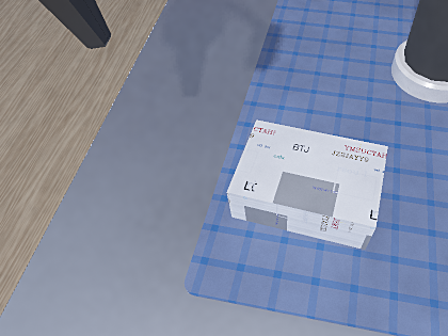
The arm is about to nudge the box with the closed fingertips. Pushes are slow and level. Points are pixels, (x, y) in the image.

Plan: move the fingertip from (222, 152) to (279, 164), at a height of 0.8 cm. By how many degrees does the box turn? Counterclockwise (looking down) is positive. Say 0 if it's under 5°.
-8
